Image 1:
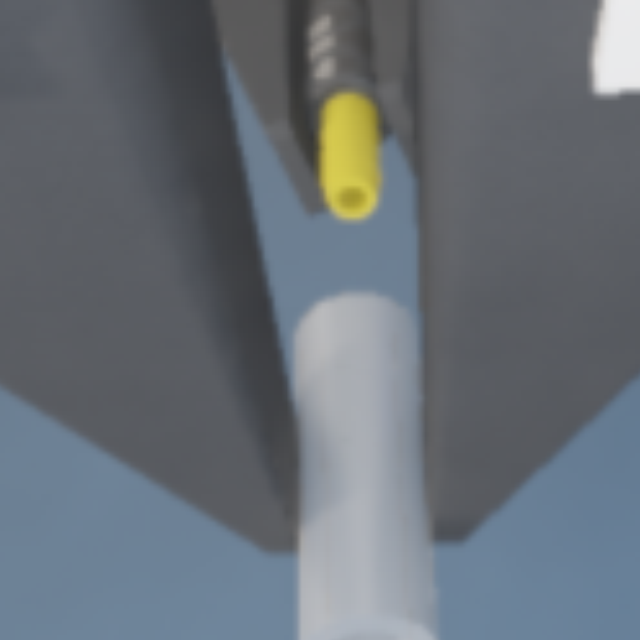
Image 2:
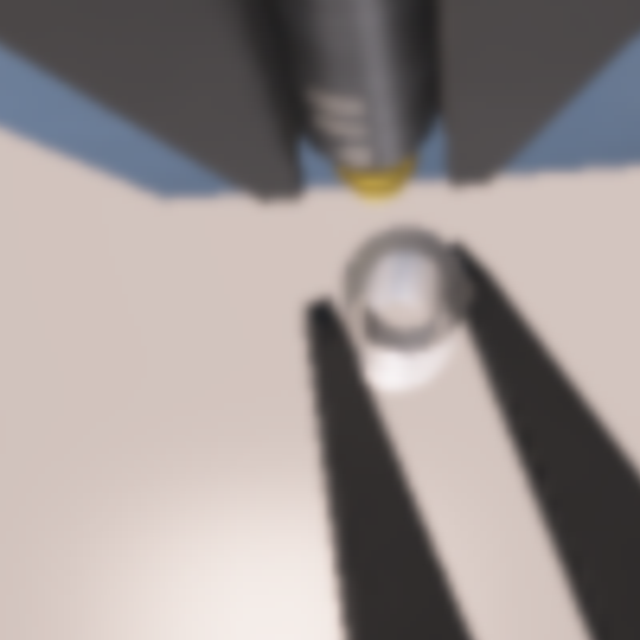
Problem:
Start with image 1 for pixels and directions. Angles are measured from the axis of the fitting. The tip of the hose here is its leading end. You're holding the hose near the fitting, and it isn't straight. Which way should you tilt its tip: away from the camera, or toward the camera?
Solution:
away
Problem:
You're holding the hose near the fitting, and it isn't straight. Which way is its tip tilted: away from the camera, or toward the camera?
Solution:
toward
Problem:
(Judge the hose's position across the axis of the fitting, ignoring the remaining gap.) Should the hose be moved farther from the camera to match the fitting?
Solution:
Yes
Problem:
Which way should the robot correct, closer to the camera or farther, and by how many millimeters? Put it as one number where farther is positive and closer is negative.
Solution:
+3.1 mm
